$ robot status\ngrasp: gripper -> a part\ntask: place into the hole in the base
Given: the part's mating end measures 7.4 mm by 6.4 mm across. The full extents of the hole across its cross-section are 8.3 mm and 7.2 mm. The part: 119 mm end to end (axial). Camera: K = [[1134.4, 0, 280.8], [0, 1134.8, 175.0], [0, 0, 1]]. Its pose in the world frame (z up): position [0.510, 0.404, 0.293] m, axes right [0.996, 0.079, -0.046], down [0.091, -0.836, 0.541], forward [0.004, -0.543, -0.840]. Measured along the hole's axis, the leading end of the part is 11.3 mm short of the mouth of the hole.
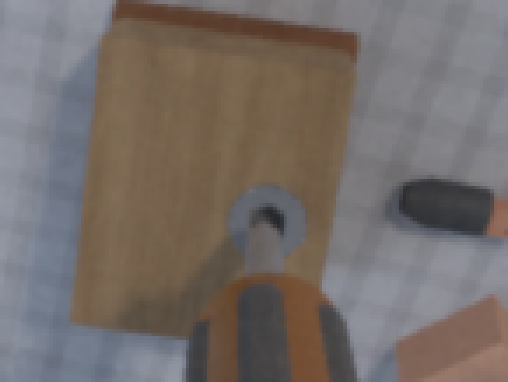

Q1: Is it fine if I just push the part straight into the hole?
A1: No. Swing the part's back end 2° left and 2° closer to the camera, pivoting on its leading end. Roll it 9° clockwise, as seen from its back end. Shift the part 1 mm right and 1 mm farther from the camera. Then push it straight in.
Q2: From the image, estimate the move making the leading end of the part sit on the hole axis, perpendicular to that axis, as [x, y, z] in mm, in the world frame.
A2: [0.9, -0.6, 0.2]
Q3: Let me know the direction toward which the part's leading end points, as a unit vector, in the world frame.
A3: [-0.06, -0.27, -0.96]
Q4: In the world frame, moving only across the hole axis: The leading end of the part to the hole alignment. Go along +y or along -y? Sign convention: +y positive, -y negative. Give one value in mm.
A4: -1
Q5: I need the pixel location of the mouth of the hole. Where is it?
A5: [267, 224]
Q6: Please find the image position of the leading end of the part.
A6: [263, 238]
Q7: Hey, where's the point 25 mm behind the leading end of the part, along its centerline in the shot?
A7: [266, 286]
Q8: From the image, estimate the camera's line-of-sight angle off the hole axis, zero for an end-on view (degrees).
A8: 17
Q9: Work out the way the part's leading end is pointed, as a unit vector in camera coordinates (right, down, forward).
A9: [-0.04, -0.30, 0.95]
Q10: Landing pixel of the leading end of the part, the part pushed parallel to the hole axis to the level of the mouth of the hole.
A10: [263, 221]
